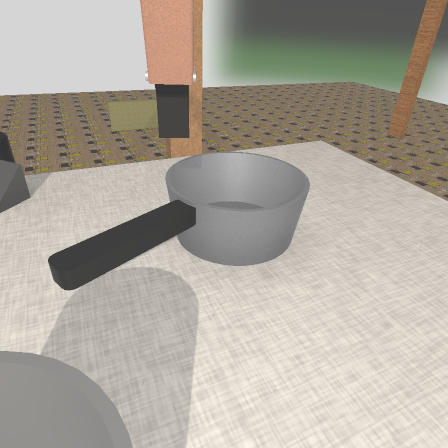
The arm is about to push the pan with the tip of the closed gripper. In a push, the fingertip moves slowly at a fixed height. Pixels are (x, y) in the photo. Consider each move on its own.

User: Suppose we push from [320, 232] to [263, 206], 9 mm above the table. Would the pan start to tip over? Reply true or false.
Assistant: false

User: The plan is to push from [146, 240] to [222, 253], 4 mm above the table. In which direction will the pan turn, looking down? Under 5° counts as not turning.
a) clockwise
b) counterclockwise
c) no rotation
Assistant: b

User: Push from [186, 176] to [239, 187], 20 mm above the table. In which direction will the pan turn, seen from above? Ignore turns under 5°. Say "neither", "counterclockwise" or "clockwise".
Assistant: clockwise

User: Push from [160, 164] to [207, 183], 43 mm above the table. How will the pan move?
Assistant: It slides along with almost no turn.

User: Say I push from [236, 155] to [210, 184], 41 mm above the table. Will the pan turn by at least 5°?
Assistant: Yes.
